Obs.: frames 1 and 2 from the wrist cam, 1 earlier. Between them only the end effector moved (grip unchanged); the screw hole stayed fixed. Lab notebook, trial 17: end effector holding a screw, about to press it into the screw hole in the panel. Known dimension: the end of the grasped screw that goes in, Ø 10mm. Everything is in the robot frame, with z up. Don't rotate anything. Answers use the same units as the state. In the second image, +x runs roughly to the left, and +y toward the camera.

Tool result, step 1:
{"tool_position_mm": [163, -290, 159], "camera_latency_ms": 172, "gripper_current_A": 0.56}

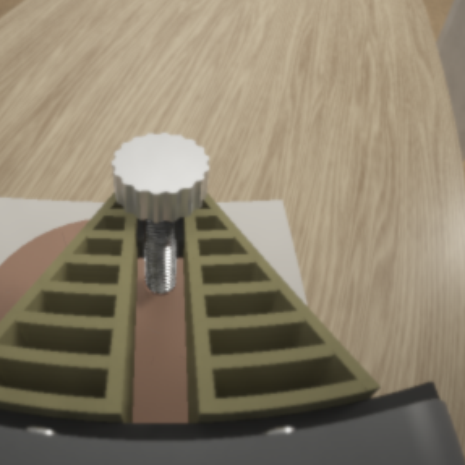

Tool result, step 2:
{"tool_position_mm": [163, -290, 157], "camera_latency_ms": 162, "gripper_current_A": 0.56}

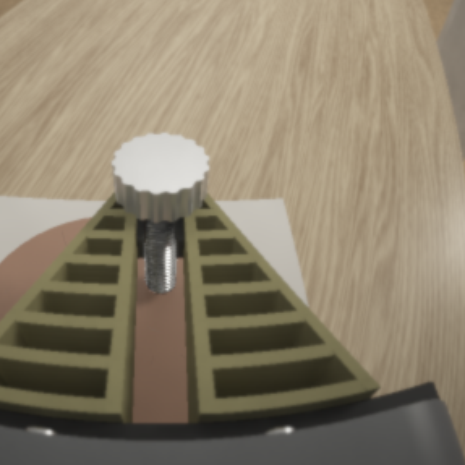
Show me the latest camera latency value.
162 ms
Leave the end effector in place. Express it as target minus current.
[0, 0, 0]
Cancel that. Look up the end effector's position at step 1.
[163, -290, 159]
